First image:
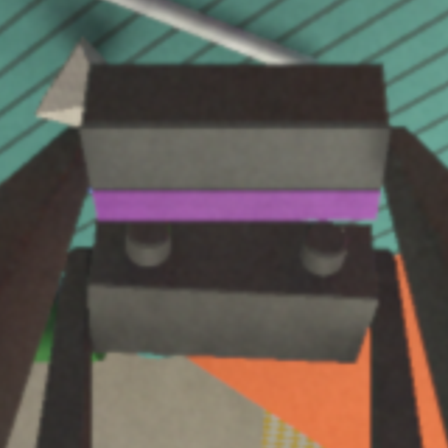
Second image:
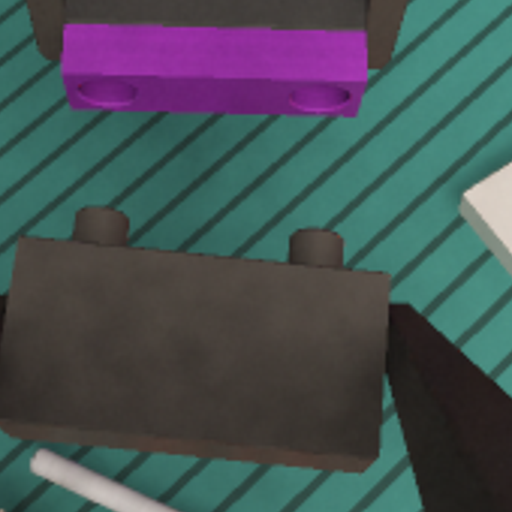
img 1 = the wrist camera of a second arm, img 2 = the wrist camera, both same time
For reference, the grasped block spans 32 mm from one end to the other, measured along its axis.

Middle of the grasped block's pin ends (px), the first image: (237, 232)
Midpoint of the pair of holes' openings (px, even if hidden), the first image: (237, 187)
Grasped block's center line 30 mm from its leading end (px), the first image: (226, 315)
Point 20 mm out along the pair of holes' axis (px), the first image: (238, 253)
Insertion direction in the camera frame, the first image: [0.00, -0.67, -0.74]
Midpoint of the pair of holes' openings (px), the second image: (214, 96)
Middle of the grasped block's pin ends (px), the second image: (210, 224)
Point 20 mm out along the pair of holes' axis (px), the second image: (211, 225)
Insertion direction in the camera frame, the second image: [0.01, -0.96, 0.29]
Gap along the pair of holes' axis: 18.8 mm
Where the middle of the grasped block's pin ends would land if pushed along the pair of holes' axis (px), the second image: (213, 105)
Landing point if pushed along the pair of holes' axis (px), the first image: (236, 170)
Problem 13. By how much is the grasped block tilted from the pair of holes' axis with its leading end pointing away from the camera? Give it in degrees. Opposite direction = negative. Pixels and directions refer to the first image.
0.2
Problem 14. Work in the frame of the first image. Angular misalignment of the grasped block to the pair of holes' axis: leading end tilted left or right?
Right
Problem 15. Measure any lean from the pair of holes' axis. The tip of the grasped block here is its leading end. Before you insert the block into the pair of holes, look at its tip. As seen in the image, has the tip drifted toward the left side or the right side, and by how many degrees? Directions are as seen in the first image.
The right side, 4.8 degrees
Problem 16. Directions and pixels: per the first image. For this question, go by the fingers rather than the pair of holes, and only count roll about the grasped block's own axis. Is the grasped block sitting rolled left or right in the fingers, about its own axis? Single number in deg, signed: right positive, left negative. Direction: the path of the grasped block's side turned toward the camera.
-0.3
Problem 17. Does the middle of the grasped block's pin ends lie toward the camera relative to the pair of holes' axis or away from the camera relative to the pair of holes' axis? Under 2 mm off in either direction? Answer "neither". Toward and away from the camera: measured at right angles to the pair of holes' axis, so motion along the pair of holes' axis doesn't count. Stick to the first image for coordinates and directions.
Away
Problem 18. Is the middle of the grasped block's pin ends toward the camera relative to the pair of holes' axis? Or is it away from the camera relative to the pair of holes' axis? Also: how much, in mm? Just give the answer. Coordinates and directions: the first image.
Away, 3.4 mm
